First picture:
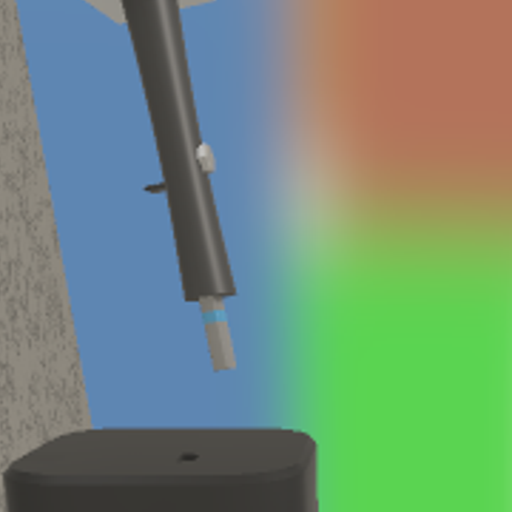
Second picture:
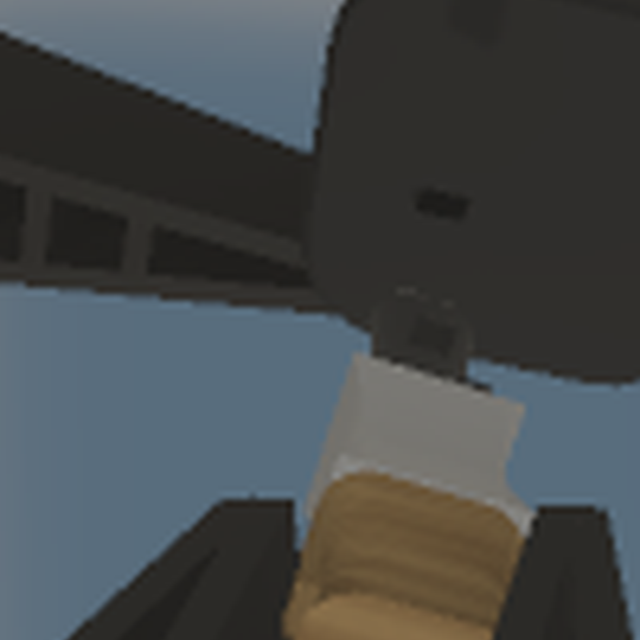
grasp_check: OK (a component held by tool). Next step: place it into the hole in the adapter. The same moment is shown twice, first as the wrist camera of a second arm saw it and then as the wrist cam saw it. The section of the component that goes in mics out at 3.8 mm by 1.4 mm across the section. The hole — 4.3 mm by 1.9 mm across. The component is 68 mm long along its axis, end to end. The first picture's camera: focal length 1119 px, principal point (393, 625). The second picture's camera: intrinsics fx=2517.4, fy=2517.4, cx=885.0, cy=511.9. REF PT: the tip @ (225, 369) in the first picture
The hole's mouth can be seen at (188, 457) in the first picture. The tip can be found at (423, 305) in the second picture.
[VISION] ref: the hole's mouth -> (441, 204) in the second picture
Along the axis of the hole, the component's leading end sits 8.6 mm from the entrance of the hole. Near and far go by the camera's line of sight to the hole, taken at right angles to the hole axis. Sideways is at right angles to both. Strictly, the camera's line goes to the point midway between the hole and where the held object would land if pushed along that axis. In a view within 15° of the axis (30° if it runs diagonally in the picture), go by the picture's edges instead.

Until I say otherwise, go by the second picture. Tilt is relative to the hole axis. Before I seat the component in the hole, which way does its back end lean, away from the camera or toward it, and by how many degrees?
Toward the camera, by 11 degrees.

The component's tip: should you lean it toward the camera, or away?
toward

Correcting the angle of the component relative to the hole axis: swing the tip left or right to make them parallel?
Right

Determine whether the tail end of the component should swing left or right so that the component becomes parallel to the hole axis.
Left

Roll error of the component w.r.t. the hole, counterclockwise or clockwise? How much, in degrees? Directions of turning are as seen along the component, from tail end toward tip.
Hard to tell from this view: probably between 23 degrees clockwise and 5 degrees counterclockwise. I'd look again from closer, or from another side.

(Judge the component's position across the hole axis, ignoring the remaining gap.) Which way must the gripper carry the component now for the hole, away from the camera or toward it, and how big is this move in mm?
Toward the camera, 4 mm.

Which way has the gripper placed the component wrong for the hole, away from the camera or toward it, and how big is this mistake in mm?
Away from the camera, 4 mm.

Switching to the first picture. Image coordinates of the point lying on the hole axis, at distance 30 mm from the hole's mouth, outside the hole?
(168, 130)

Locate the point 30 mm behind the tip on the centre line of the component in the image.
(157, 38)

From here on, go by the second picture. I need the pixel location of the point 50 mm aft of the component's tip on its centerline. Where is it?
(408, 560)

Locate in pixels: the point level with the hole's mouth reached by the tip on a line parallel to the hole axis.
(439, 257)

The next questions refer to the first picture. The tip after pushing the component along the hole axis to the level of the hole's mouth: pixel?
(229, 456)

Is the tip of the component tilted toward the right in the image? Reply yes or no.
yes
